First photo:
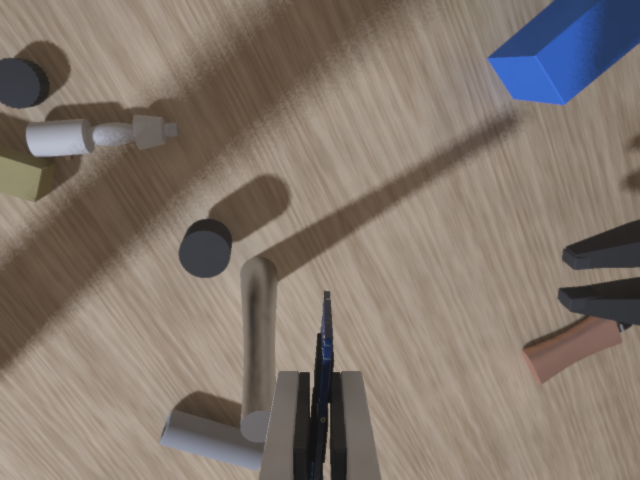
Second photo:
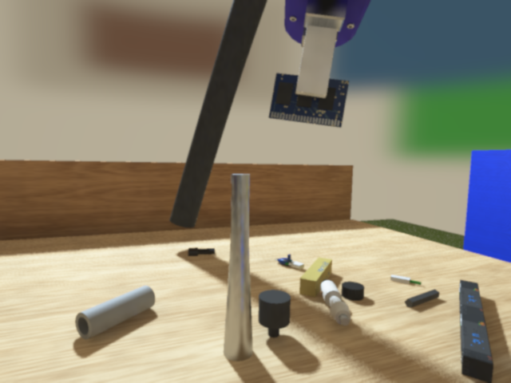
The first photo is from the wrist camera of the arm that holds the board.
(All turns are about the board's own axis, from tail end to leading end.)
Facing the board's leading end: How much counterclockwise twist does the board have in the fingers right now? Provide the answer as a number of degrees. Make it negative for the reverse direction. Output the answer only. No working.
5

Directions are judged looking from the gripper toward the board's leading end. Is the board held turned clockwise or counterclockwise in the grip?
Clockwise

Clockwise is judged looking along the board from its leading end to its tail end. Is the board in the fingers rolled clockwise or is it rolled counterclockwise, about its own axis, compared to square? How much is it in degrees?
Counterclockwise, 5°

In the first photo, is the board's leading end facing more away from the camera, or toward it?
Away
